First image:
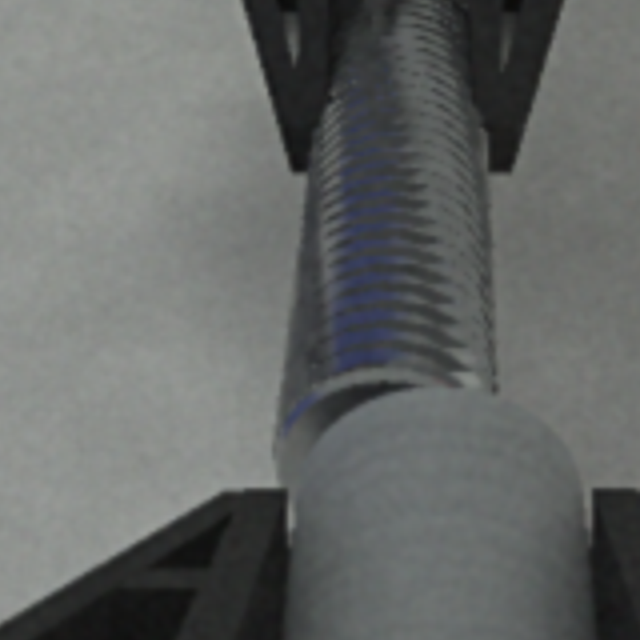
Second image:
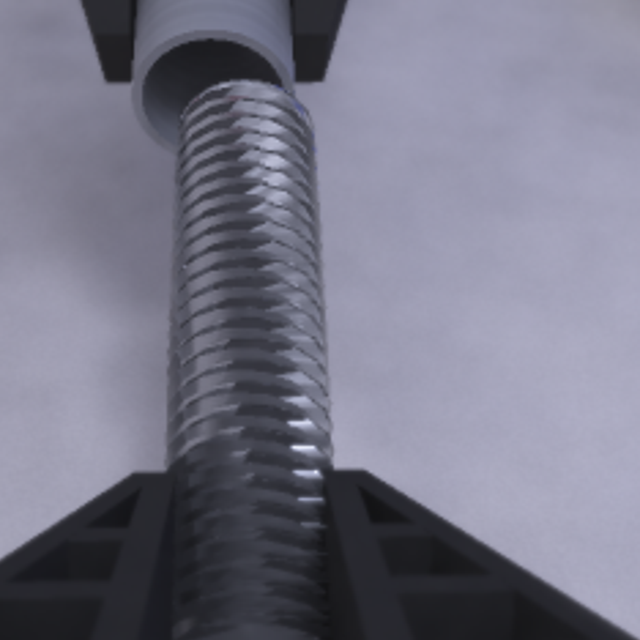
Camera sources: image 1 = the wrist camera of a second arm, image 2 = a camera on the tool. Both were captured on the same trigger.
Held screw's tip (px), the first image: (386, 469)
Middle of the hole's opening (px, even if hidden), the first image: (439, 505)
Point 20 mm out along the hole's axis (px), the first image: (439, 371)
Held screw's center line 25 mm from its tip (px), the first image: (392, 314)
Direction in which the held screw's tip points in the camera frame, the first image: [0.00, 0.62, -0.78]
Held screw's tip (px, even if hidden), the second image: (245, 133)
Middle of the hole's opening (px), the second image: (213, 100)
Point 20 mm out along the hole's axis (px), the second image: (212, 198)
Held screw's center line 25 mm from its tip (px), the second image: (247, 263)
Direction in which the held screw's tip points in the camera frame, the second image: [-0.03, -0.84, 0.54]
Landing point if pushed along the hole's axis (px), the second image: (245, 105)
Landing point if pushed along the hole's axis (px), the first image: (384, 514)

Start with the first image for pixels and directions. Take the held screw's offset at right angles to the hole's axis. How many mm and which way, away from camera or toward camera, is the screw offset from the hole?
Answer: 1.0 mm away from the camera.

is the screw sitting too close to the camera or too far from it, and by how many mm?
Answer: too far from the camera, 1.0 mm

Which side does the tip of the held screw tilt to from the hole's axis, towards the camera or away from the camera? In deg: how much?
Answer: 0°

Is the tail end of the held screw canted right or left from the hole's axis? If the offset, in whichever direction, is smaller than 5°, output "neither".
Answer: neither
